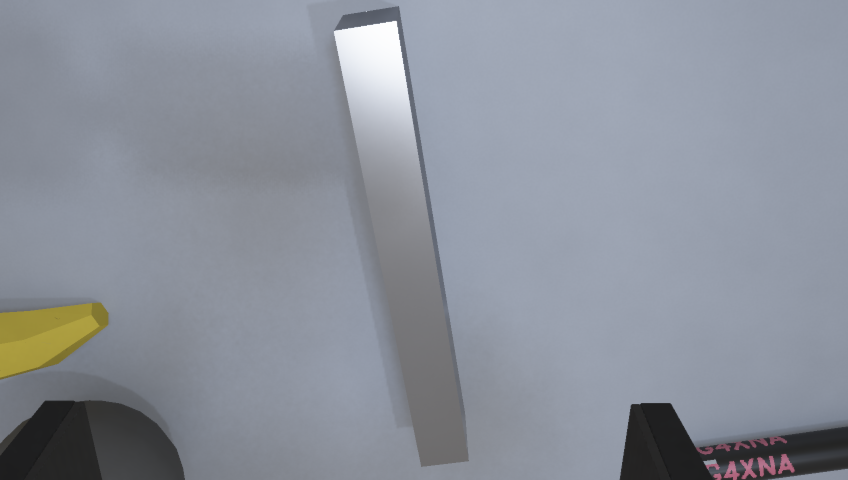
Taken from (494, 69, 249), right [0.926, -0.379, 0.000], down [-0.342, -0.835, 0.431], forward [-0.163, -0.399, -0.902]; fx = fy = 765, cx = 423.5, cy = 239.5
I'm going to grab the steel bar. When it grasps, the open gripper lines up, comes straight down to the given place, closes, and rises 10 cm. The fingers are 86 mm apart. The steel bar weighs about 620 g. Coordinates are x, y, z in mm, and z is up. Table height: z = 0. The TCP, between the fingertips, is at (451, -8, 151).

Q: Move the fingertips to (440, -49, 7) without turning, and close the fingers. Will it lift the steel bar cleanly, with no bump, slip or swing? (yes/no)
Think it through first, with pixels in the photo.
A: Open fingertips: (289, 274) and (529, 275)
Their height above the table: 7 mm
Way in: clear.
The fingers overlap it by 20 mm from their tips.
Width at the pads: 20 mm
Once gripped, the pads press on it head-on.
Weight: about 620 g
Center of mass: (411, 256), 11 mm horizontally from the middle of where it's gripped
The pads can hold that.
Answer: yes

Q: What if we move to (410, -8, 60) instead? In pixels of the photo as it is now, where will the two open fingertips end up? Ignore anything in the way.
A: (96, 277) and (402, 279)

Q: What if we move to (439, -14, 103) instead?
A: (149, 348) and (527, 350)
